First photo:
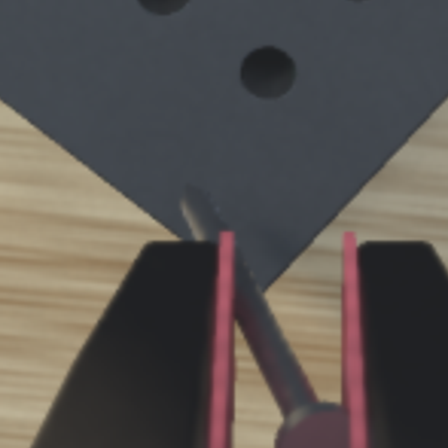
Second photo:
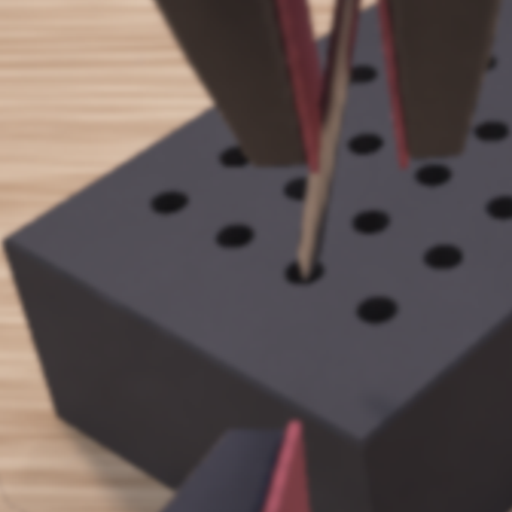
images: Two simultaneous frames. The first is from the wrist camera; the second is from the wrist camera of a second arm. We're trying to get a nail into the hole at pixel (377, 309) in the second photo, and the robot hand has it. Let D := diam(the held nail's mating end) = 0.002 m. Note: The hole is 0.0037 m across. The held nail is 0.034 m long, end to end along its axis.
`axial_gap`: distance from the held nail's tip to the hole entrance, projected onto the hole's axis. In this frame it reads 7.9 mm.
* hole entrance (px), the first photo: [268, 74]
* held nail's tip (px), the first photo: [187, 185]
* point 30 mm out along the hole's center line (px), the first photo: [263, 263]
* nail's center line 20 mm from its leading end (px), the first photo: [258, 325]
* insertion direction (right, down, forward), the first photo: [0.00, -0.32, 0.95]
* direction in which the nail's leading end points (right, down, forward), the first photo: [-0.24, -0.32, 0.92]
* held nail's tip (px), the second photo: [305, 279]
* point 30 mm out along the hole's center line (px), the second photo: [337, 21]
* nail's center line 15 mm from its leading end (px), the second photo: [327, 137]
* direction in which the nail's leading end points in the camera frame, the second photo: [-0.22, 0.75, 0.63]
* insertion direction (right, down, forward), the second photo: [0.02, 0.76, 0.64]
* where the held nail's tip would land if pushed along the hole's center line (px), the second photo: [317, 348]
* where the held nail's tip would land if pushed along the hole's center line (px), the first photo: [192, 140]

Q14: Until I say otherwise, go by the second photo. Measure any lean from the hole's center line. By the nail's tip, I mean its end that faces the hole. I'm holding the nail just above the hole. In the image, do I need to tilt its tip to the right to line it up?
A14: Yes

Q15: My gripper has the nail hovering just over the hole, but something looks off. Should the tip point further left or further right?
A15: Further right.

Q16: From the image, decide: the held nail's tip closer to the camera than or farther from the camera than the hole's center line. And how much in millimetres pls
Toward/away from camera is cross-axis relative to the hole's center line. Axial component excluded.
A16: 4.0 mm closer

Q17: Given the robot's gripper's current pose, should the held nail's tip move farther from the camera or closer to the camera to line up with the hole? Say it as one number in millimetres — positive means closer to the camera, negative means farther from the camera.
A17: -4.0
